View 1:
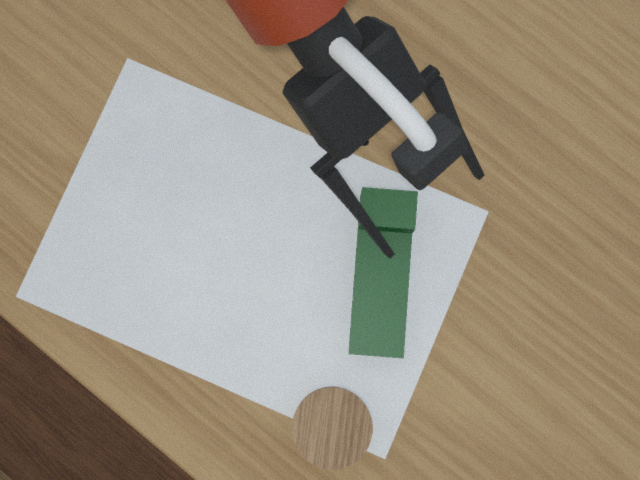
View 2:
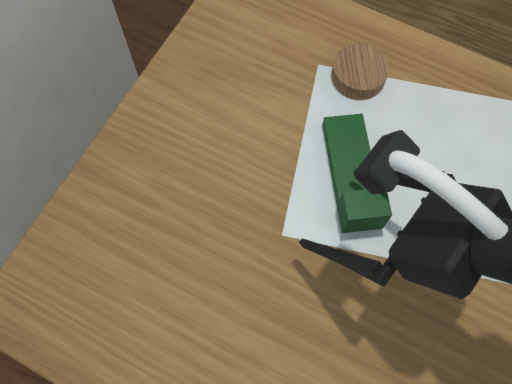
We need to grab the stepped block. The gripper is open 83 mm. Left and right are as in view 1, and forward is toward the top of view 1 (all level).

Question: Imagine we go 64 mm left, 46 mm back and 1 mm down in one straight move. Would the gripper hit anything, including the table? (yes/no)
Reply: yes
